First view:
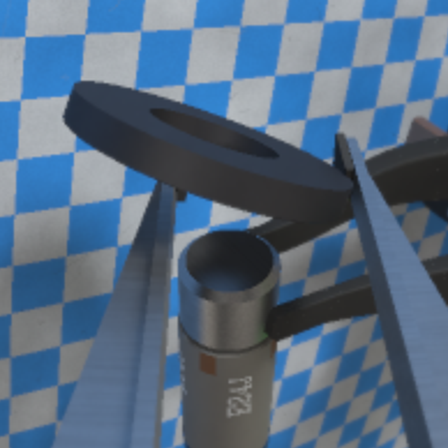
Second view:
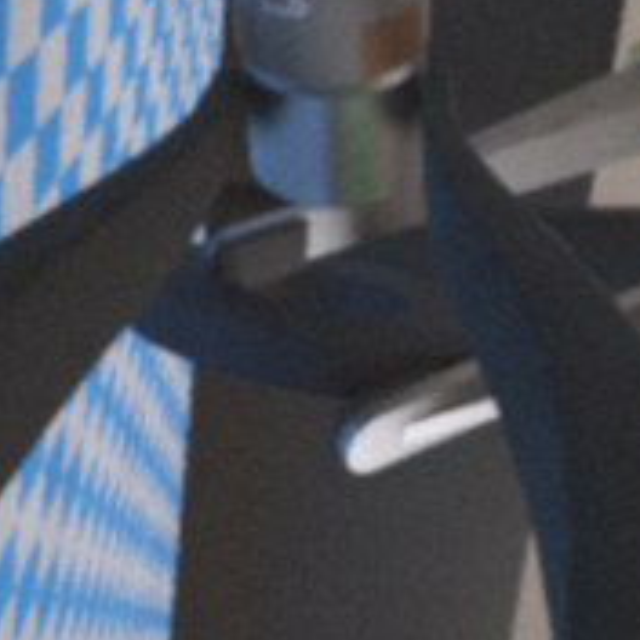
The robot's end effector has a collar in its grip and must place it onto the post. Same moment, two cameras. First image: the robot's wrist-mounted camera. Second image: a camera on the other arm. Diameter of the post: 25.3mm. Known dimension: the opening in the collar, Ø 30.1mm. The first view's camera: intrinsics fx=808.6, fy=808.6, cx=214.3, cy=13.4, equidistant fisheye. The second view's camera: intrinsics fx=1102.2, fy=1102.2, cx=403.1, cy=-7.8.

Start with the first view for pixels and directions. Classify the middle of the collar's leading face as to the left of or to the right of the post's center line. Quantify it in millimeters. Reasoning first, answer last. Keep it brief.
Leading end at (203, 164), post at (229, 259)
Gap along the axis ≈ 29.9 mm
Pushed straight on, it lands at (204, 258)
Its miss has a component of 25.3 px to the left
Scale that way ≈ 4.15 px/mm
Offset = 25.3 / 4.15 = 6.1 mm
Answer: 6.1 mm left
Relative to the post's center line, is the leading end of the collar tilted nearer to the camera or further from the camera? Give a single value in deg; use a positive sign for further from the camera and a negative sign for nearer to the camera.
-29
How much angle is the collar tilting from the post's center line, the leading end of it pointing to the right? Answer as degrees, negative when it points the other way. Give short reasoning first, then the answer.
Leading end at (203, 164)
10 mm back along its center line: (218, 121)
If it were straight, that would be at (202, 127)
The difference has a component of 15.7 px to the right
At about 4.67 px/mm, that's 15.7 / 4.67 = 3.4 mm
Its back end leans asin(3.4 / 10) = 20° that way, so its leading end points to the left
Answer: -20
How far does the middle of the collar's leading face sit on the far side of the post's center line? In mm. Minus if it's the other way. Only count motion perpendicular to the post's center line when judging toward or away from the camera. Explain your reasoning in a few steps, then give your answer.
The first view: leading end at (203, 164), post at (229, 259)
The second view: leading end at (324, 289), post at (338, 162)
Let g be the gap along the axis, d the offset away from the first view's camera, and s the offset to the right in the first view
s ≈ -6.1 mm
In the first view it looks 20.8 mm out along the axis: 0.69 g + 0.72 d + 0.02 s = 20.8
In the second view it looks -3.2 mm across the axis (right is positive): -0.87 d + 0.49 s = -3.2
Solving: g = 30.1 mm, d = 0.2 mm
Answer: 0.2
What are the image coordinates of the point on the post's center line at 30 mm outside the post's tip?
(230, 164)
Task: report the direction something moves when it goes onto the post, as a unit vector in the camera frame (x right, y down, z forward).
[0.00, 0.88, 0.48]
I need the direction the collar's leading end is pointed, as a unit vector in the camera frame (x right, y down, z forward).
[-0.34, 0.94, 0.00]
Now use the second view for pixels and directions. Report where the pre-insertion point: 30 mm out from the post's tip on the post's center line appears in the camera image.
(345, 311)
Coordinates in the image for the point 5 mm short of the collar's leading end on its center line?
(318, 319)
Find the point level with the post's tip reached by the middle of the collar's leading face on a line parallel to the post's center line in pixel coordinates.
(316, 142)
